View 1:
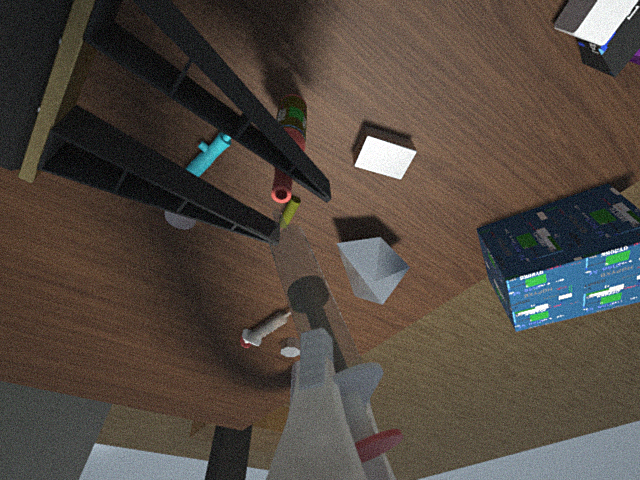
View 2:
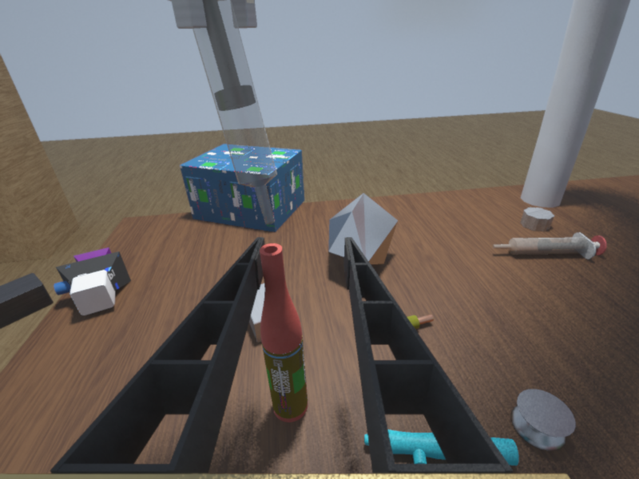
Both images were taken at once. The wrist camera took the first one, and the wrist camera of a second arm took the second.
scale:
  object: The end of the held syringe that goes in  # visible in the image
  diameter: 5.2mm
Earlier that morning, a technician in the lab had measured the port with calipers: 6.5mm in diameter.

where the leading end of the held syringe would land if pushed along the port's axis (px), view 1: [278, 195]
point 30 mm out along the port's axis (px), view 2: [263, 189]
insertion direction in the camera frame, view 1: [-0.01, -0.68, 0.74]
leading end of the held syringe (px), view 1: [276, 212]
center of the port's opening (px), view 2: [270, 249]

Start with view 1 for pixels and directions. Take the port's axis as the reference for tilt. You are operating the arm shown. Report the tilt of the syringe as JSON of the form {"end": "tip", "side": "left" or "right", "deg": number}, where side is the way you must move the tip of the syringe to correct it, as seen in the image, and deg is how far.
{"end": "tip", "side": "right", "deg": 18}

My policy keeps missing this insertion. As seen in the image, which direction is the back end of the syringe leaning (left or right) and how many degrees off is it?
Right, 18 degrees
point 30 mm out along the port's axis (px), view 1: [276, 232]
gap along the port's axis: 14 mm
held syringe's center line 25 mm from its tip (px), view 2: [254, 167]

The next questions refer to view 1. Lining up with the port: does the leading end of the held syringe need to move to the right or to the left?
right

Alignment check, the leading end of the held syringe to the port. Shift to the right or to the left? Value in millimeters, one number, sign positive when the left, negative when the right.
-1
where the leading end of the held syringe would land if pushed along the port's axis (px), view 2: [273, 249]
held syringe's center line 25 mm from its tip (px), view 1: [289, 246]
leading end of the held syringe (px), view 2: [270, 222]
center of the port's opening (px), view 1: [281, 194]

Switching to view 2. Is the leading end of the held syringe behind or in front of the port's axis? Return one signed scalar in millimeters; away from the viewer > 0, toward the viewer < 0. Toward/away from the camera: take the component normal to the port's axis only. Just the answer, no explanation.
-1

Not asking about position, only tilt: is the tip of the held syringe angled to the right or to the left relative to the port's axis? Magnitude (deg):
8° right
